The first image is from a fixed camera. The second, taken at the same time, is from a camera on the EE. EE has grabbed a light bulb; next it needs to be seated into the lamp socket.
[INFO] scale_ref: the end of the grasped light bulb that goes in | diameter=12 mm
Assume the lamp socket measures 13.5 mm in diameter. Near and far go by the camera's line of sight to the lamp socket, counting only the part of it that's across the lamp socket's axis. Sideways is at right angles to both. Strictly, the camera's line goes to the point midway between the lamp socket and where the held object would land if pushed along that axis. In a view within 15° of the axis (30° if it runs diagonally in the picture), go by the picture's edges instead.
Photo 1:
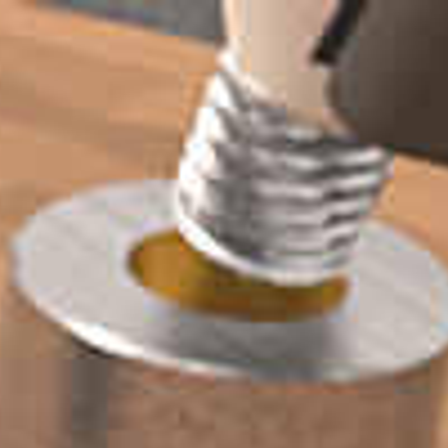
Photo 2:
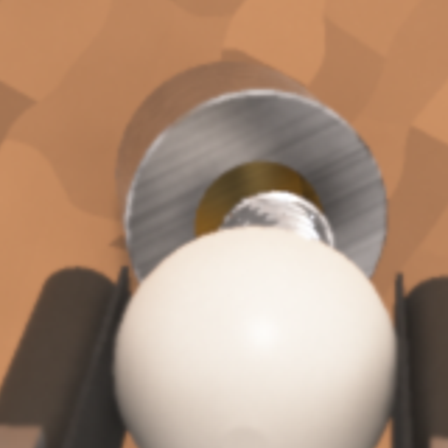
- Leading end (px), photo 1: (261, 227)
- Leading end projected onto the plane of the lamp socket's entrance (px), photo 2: (272, 238)
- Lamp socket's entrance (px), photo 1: (237, 273)
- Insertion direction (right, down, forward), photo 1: [-0.08, 0.82, 0.57]
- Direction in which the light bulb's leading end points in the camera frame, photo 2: [0.04, -0.48, 0.88]
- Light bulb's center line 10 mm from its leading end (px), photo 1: (316, 92)
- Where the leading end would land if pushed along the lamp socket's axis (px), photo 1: (254, 264)
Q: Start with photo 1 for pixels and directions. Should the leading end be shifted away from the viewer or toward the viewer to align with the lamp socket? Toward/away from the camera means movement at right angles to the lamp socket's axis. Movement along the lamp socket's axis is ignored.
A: Toward
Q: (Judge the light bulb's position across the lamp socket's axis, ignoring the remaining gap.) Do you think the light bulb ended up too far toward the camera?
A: No
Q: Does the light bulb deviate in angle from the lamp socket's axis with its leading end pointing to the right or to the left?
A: Left
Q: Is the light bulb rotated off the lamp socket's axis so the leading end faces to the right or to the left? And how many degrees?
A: Left, 11°
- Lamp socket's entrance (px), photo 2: (260, 226)
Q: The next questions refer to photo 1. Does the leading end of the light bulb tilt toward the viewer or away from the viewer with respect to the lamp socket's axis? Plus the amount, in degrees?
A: Away, 11°
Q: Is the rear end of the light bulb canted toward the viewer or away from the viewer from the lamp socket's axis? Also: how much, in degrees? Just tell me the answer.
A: Toward, 11°
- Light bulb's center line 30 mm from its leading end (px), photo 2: (253, 393)
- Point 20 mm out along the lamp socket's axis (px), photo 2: (296, 285)
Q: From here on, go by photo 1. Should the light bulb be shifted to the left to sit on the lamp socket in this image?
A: Yes
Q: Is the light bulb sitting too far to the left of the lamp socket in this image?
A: No
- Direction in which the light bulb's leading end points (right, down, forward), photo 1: [-0.22, 0.66, 0.72]
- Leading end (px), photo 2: (276, 245)
